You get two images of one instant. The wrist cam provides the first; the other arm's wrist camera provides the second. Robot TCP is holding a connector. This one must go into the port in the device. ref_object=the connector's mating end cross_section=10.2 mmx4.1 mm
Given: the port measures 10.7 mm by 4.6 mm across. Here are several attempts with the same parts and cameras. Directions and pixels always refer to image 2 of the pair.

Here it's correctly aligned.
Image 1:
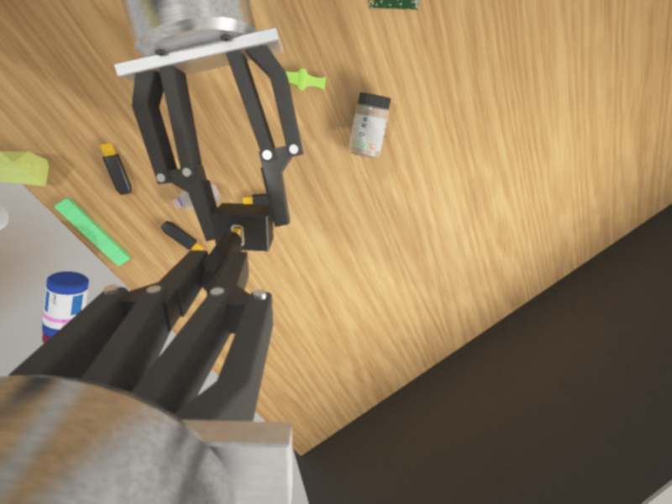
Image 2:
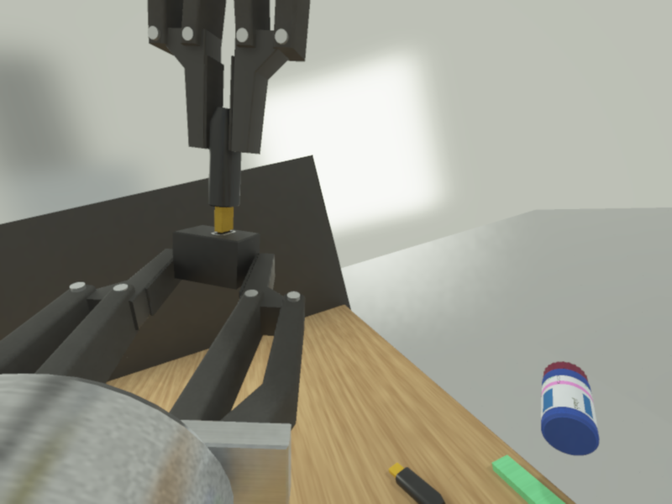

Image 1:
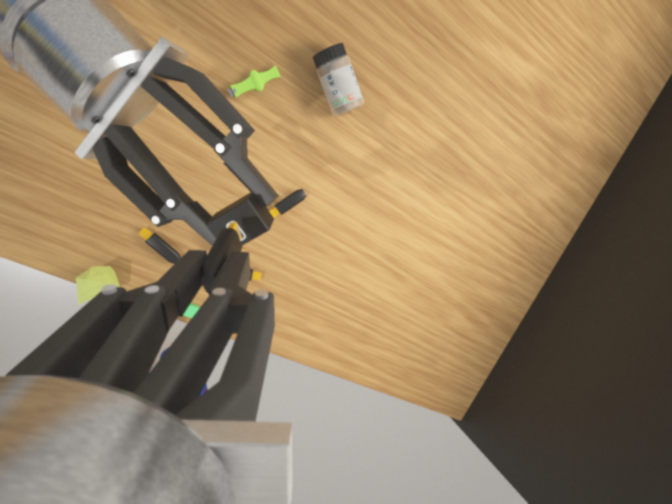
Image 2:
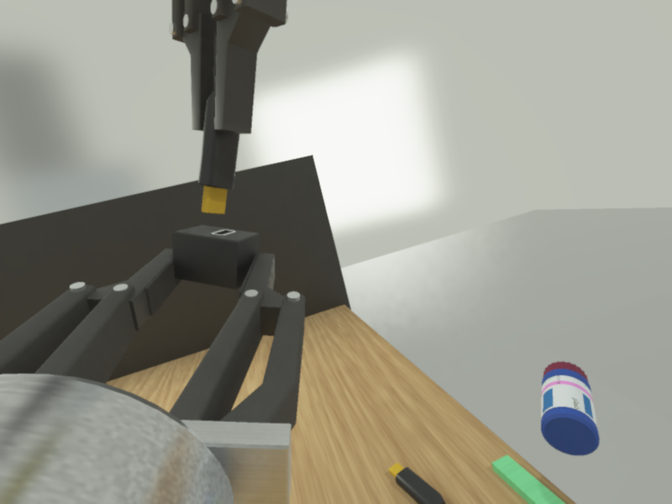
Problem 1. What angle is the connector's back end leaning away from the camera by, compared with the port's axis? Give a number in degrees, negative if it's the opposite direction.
4
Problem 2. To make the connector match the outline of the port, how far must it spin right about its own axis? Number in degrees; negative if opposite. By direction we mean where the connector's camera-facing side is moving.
19
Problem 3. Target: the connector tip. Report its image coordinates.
(213, 212)
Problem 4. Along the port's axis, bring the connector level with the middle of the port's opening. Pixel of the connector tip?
(212, 232)

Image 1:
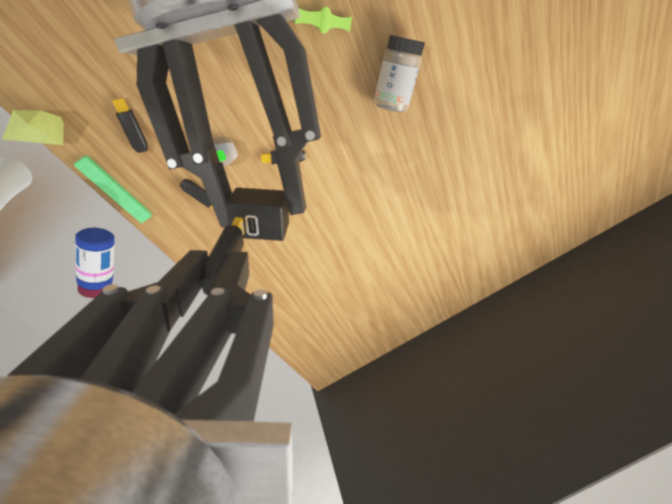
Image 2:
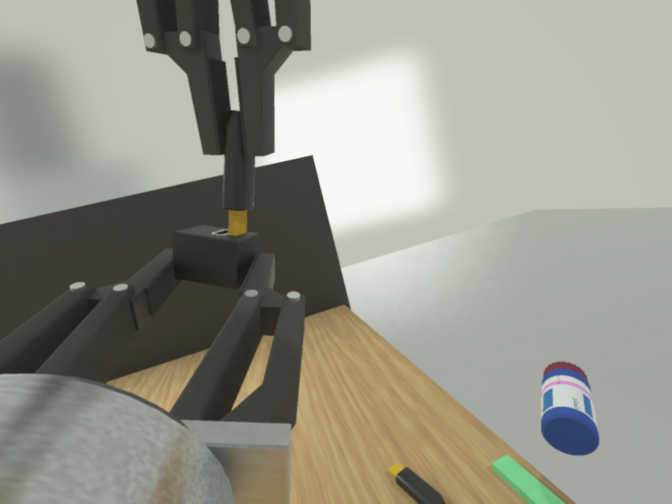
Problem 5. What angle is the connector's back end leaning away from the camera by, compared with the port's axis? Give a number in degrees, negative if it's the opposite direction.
1
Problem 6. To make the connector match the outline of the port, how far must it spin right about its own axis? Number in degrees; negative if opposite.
0
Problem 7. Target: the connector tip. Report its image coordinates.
(237, 234)
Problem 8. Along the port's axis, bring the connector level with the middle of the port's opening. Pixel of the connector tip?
(237, 234)

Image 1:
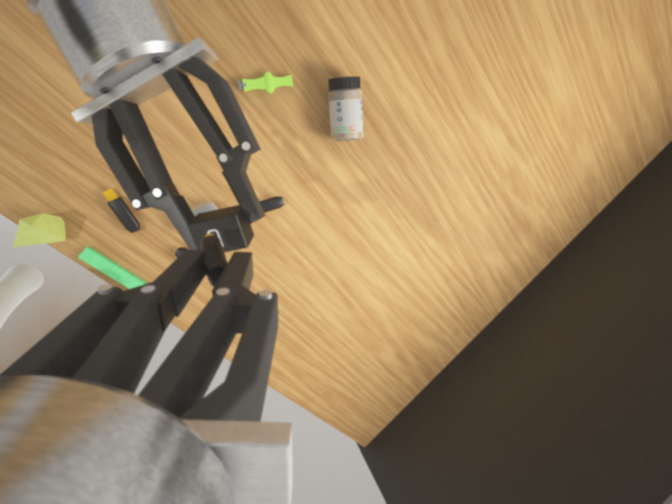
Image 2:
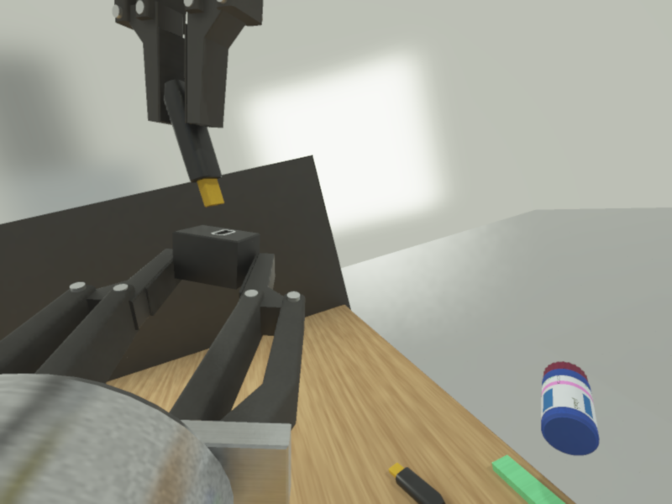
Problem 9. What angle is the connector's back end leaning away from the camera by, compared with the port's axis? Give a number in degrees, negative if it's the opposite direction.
11
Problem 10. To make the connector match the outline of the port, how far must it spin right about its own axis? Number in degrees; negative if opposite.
1
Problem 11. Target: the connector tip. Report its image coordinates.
(214, 205)
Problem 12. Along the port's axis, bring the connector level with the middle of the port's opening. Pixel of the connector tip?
(214, 232)
